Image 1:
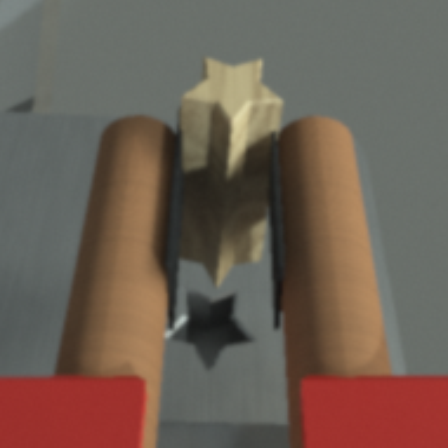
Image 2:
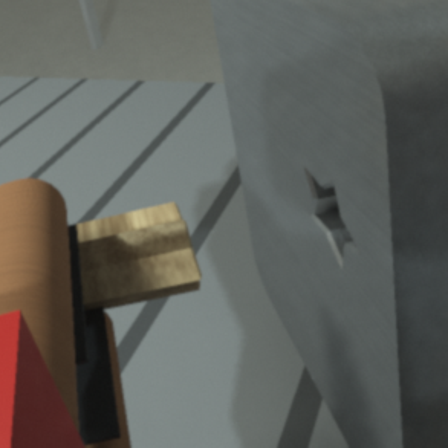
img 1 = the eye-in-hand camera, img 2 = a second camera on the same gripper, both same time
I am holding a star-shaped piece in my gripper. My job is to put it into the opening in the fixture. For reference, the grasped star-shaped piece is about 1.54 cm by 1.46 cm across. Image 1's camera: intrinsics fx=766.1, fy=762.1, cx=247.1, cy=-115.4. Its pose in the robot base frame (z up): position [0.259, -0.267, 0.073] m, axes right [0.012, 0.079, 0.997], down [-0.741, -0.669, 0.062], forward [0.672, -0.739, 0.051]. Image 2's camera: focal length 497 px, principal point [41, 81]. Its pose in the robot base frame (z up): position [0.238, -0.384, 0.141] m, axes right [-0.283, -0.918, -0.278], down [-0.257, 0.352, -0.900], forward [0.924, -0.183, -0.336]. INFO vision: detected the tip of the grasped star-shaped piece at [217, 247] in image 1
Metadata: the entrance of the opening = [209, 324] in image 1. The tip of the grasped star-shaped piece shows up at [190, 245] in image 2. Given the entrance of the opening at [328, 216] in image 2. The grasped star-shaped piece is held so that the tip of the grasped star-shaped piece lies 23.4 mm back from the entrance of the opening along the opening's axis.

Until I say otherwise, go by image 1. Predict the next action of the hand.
It's lined up and straight, so slide it straight in.

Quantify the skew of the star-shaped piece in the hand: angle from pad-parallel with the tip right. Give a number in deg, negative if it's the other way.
-3
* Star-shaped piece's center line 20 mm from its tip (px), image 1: [224, 172]
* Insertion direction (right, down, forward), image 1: [-0.08, 0.87, 0.49]
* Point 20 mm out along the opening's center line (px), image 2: [209, 241]
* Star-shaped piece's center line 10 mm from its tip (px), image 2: [133, 257]
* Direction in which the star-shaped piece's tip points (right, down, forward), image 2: [0.96, -0.25, -0.12]
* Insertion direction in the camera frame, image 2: [0.96, -0.25, -0.12]
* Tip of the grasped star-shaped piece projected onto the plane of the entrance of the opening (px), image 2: [328, 215]
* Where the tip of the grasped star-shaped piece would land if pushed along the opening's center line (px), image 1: [210, 323]
